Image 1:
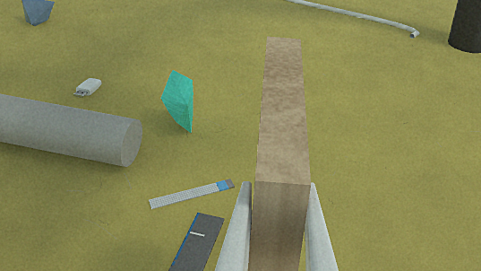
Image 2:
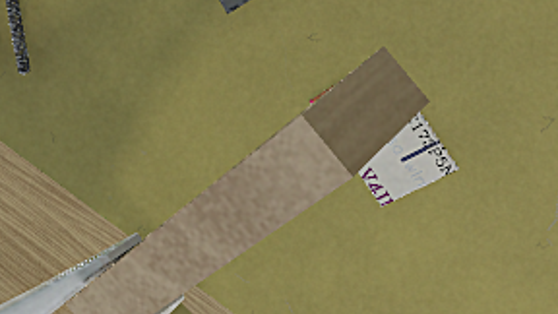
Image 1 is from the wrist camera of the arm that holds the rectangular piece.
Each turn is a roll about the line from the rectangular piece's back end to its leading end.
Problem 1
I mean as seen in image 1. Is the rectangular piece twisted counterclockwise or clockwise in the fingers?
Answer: clockwise
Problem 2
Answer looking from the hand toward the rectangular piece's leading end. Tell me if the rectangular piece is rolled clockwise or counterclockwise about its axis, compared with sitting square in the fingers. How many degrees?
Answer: 4.3 deg clockwise
